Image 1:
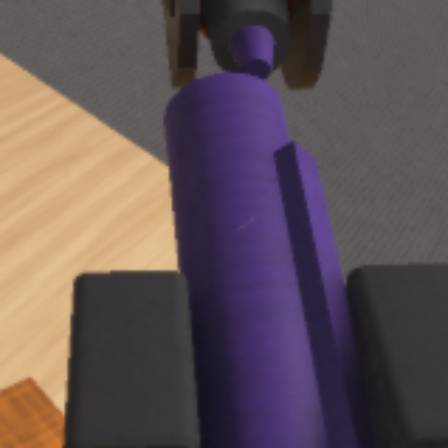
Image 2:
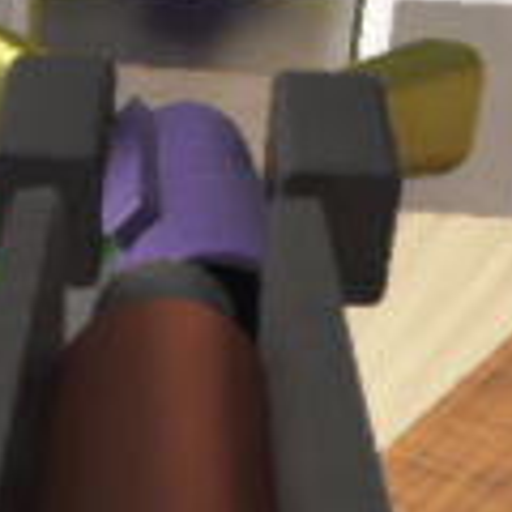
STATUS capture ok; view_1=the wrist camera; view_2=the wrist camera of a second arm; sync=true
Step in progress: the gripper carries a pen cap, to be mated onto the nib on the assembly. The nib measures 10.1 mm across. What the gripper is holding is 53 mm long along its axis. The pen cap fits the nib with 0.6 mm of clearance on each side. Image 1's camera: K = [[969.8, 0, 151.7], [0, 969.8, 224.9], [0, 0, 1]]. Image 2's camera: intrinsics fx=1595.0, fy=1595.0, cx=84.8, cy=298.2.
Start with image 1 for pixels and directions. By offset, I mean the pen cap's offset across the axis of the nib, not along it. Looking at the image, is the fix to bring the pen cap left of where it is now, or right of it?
The fix is to bring it right.
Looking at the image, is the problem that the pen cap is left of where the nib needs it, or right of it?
It's left of it.
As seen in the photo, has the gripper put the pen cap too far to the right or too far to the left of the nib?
It has put it too far to the left.
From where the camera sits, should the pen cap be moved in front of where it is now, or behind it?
in front
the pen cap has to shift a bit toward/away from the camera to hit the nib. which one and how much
toward, 4.0 mm
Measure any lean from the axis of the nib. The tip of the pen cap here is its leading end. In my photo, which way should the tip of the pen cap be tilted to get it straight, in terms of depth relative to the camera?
Away from the camera
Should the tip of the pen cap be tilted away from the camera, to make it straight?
Yes
